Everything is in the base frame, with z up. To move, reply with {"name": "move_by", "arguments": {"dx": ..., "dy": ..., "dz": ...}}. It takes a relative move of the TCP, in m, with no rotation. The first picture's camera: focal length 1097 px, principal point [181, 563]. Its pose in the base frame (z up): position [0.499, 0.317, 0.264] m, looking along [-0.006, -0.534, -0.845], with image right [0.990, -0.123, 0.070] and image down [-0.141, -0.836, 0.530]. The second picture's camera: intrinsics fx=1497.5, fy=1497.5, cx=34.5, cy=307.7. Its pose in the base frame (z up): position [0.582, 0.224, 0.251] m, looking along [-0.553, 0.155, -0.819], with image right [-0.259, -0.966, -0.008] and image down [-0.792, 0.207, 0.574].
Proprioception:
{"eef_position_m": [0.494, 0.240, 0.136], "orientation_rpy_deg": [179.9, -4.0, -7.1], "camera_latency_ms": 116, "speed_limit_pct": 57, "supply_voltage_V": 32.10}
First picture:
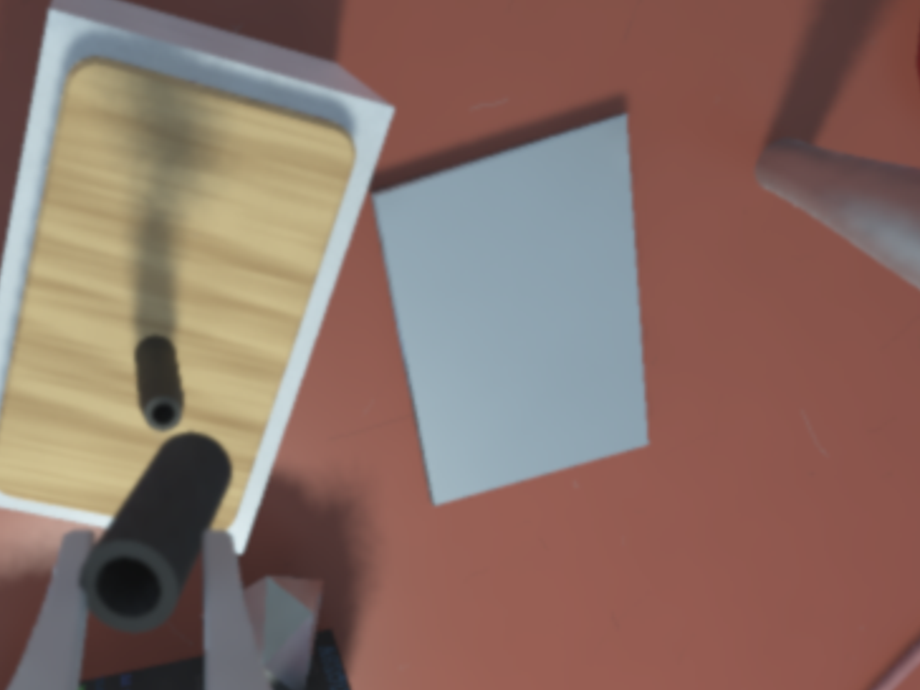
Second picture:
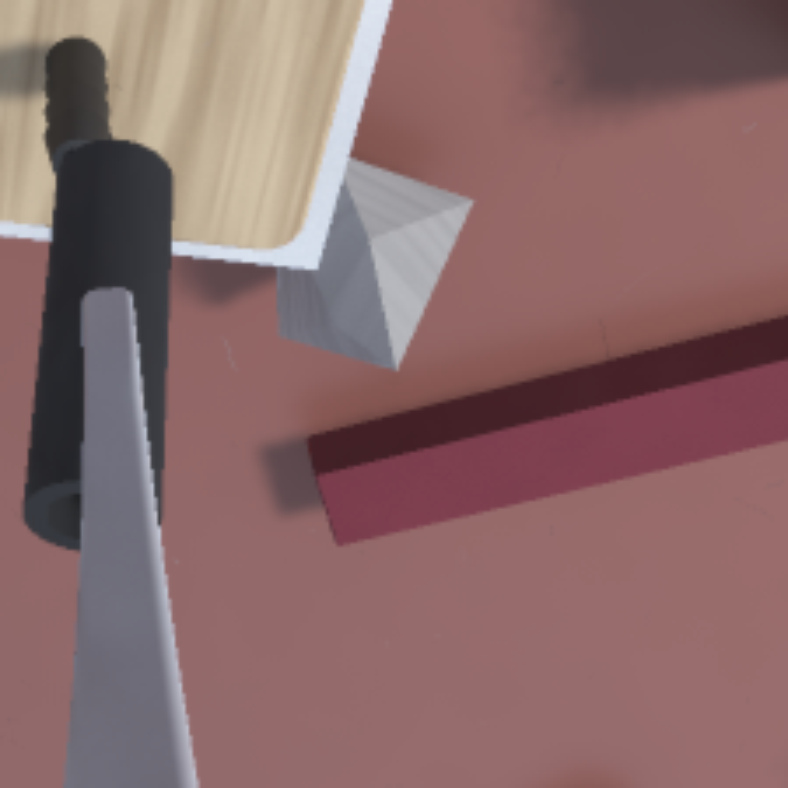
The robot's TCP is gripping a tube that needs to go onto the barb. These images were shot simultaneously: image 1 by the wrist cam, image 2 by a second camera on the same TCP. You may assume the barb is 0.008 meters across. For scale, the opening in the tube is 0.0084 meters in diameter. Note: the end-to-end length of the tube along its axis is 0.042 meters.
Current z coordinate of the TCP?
0.136 m
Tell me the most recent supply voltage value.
32.10 V
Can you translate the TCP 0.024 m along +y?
{"name": "move_by", "arguments": {"dx": 0.000, "dy": 0.024, "dz": 0.000}}
